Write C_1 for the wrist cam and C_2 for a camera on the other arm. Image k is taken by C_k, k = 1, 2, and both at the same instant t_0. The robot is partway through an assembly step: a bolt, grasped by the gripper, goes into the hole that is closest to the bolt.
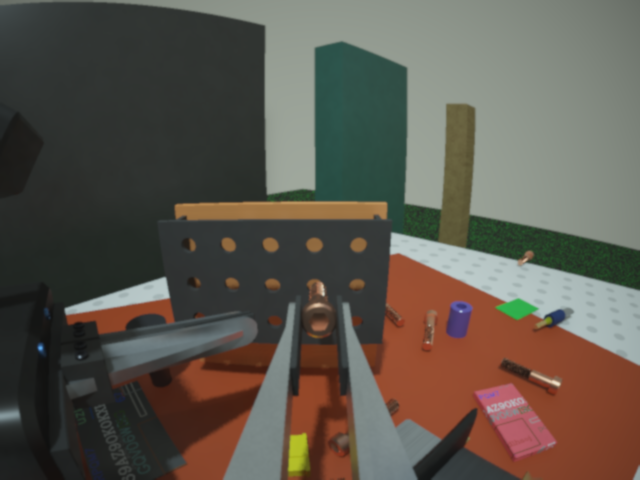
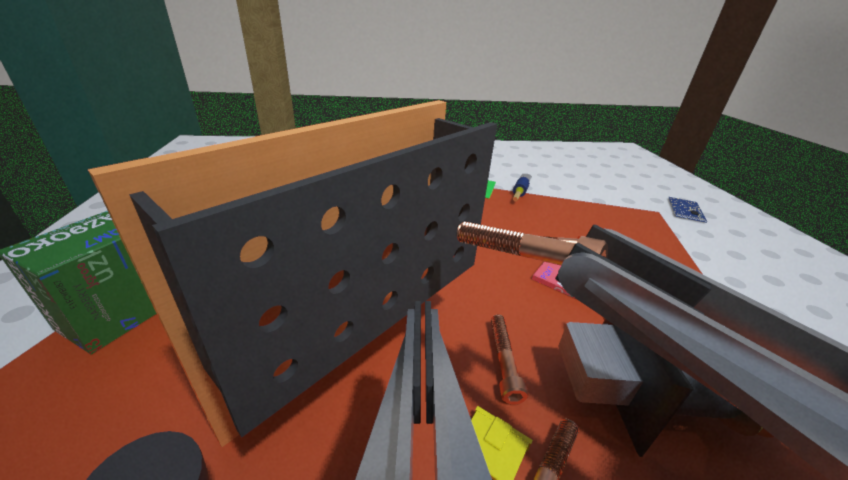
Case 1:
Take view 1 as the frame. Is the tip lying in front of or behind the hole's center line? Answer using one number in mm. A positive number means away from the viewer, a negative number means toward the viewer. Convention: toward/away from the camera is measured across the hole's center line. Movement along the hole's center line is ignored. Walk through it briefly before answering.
View 1: tip at (317, 289), hole at (314, 286)
View 2: tip at (462, 231), hole at (431, 230)
Let g be the gap along the axis, d the offset away from view 1's camera, and s the offset to the right in view 1
s ≈ 1.7 mm
In view 1 it looks 1.3 mm out along the axis: 0.43 g + 0.9 d - 0.01 s = 1.3
In view 2 it looks 10.6 mm out along the axis: 0.85 g + 0.3 d + 0.43 s = 10.6
Solving: g = 13.3 mm, d = -4.9 mm
=> -4.9
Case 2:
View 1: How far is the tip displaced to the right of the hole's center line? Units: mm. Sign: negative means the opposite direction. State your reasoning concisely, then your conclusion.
Tip at (317, 289), hole at (314, 286)
Gap along the axis ≈ 13.3 mm
Pushed straight in, it lands at (318, 278)
Its miss has a component of 3.3 px to the right
Scale that way ≈ 1.91 px/mm
Offset = 3.3 / 1.91 = 1.7 mm
=> 1.7
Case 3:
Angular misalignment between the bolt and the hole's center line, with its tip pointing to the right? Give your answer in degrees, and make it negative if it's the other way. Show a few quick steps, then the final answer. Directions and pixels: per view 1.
Tip at (317, 289)
30 mm back along its center line: (318, 306)
If it were straight, that would be at (316, 321)
The difference has a component of 1.1 px to the right
At about 2.51 px/mm, that's 1.1 / 2.51 = 0.4 mm
Its tail end leans asin(0.4 / 30) = 1° that way, so its tip points to the left
=> -1
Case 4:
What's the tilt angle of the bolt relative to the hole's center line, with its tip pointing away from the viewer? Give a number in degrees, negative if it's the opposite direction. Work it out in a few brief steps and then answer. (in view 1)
Tip at (317, 289)
30 mm back along its center line: (318, 306)
If it were straight, that would be at (316, 321)
The difference has a component of 14.4 px toward the viewer
At about 2.15 px/mm, that's 14.4 / 2.15 = 6.7 mm
Its tail end leans asin(6.7 / 30) = 13° that way, so its tip points away from the viewer
=> 13
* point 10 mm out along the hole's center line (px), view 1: (314, 295)
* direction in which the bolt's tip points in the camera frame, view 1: [-0.01, -0.08, 1.00]
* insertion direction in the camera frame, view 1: [0.01, -0.30, 0.96]
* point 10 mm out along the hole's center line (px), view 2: (451, 240)
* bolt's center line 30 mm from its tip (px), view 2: (538, 248)
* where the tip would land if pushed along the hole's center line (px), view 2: (435, 219)
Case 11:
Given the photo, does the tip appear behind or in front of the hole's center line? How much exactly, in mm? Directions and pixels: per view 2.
in front, 1.2 mm
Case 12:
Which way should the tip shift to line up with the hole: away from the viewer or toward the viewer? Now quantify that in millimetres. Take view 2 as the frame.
away, 1.2 mm
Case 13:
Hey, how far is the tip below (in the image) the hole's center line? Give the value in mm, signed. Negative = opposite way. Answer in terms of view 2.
-4.9
